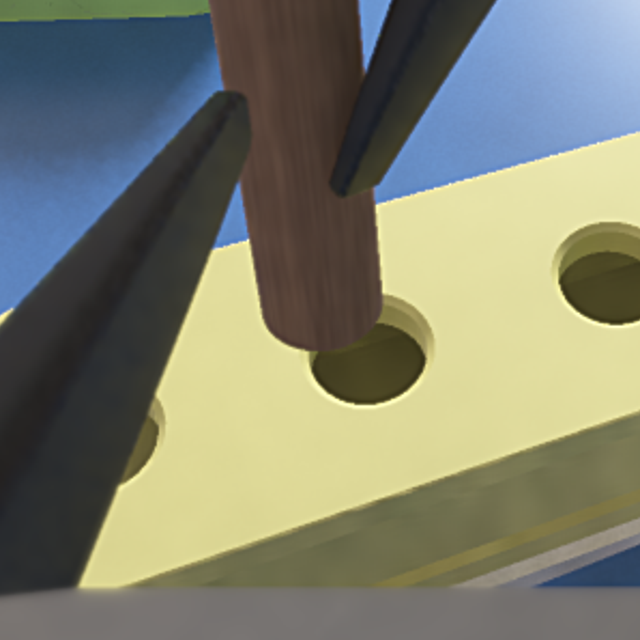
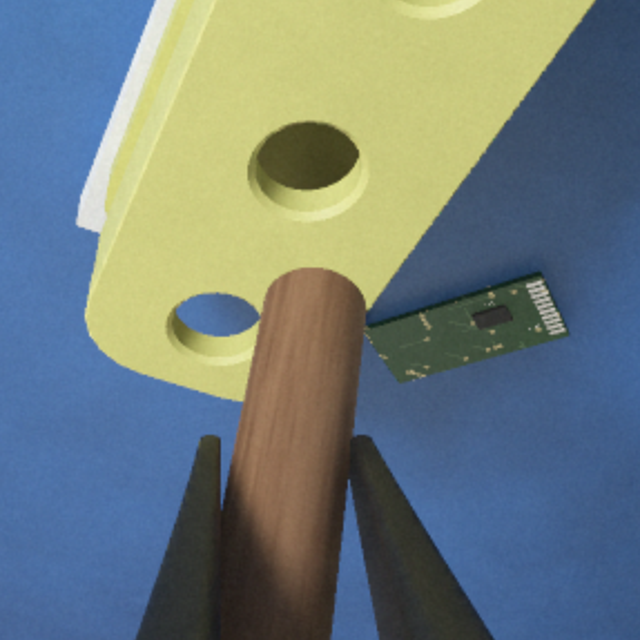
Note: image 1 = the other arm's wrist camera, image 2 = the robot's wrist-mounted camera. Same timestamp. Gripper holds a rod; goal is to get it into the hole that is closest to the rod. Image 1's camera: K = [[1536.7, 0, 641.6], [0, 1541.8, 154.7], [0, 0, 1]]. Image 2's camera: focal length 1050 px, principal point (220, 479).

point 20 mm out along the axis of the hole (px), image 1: (362, 270)
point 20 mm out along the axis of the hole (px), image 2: (308, 261)
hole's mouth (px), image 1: (368, 349)

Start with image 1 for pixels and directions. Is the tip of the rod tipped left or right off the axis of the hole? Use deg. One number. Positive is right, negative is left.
1
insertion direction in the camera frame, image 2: [0.05, -0.81, 0.59]
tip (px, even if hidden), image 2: (316, 299)
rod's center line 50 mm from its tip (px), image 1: (286, 11)

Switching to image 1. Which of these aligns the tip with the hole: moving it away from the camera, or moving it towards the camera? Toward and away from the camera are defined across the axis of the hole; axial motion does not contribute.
away
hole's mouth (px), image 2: (308, 173)
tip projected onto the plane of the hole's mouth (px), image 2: (315, 213)
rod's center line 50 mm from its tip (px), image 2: (273, 571)
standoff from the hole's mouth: 0.020 m
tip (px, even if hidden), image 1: (323, 313)
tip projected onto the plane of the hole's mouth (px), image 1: (332, 389)
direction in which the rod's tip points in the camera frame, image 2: [0.16, -0.76, 0.63]

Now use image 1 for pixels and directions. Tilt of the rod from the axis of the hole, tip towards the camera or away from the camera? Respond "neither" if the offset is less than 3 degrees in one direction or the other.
towards

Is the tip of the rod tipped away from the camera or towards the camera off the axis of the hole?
towards

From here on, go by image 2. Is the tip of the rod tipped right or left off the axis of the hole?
right
